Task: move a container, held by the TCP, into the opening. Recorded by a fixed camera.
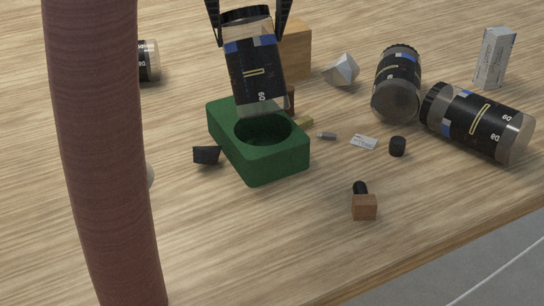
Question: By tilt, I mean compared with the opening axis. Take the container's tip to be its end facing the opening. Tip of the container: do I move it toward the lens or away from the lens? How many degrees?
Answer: Away from the lens, 30°

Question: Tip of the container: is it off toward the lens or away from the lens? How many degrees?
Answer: Toward the lens, 30°

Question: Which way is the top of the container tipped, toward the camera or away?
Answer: away

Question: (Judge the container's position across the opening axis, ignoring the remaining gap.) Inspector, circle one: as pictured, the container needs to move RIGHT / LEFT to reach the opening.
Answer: Left

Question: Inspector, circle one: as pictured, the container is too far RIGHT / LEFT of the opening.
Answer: Right

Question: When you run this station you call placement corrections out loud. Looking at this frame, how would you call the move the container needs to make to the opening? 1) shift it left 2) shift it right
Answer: 1

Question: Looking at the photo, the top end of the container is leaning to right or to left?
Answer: left

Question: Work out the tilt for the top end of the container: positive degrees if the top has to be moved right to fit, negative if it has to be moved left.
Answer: +10°

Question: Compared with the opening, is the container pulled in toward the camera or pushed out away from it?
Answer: Pushed out

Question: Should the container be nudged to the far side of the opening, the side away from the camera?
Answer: No
